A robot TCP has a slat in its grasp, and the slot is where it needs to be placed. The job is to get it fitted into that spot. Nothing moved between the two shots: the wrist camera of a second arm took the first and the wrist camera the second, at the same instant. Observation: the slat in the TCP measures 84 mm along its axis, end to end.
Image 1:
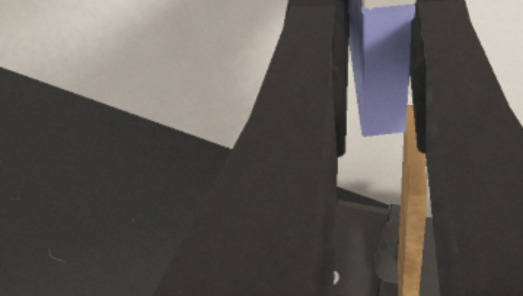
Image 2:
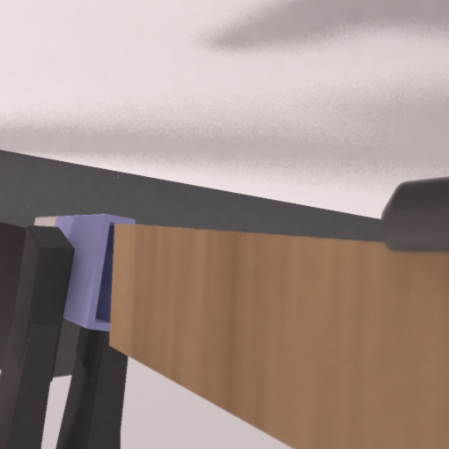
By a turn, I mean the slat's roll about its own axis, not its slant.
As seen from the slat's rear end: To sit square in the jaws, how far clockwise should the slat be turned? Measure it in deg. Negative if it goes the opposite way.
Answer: -9

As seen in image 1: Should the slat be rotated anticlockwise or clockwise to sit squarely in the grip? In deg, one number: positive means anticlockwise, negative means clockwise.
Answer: -9

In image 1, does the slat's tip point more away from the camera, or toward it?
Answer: Toward

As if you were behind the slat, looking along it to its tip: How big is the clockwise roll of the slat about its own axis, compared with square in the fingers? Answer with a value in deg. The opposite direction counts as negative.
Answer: 9

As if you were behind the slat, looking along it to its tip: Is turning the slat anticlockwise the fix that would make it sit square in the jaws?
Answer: Yes
